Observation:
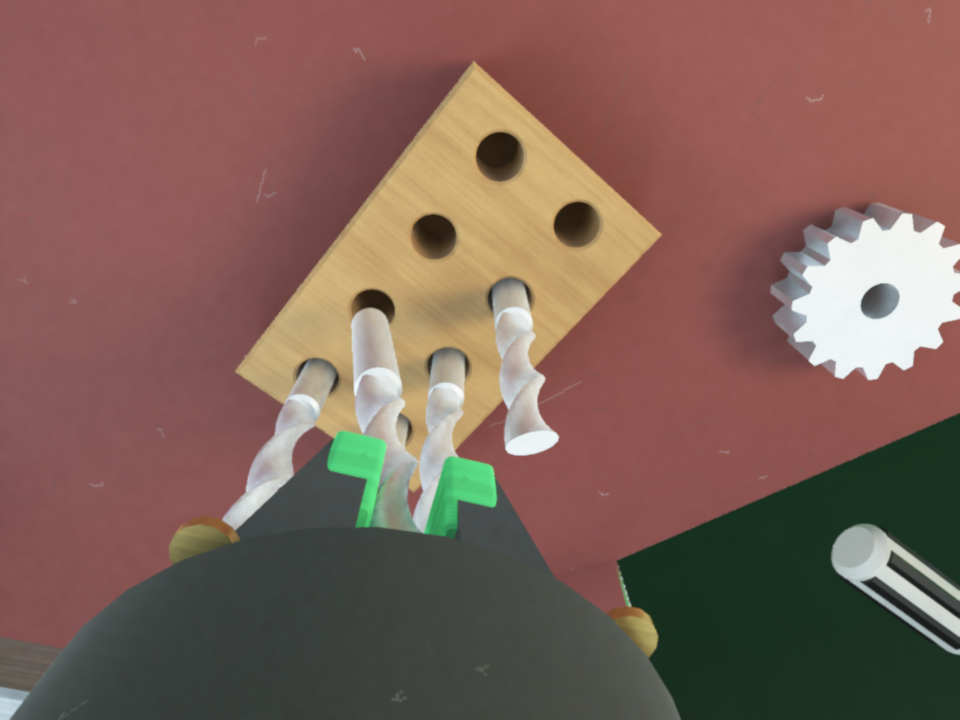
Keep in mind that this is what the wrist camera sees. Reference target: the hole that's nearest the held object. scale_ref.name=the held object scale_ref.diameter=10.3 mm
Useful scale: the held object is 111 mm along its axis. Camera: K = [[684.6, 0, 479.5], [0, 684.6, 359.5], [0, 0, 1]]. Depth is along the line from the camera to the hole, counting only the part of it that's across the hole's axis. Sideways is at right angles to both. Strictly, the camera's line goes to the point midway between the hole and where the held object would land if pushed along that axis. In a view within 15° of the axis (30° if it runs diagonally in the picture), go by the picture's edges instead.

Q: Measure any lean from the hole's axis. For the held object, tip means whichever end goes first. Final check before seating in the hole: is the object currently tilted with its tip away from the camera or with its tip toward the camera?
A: It is tilted with its tip 7° away from the camera.
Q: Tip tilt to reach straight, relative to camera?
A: 7° toward the camera.
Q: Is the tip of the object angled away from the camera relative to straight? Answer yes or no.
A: yes
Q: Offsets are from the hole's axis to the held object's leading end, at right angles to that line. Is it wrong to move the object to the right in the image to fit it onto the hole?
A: Yes
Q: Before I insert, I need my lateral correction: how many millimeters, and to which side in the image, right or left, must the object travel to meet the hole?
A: 0.6 mm, left
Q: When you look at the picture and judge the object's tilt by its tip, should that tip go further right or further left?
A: The tip should go further right.
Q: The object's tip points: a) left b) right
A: a
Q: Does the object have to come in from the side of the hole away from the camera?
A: No
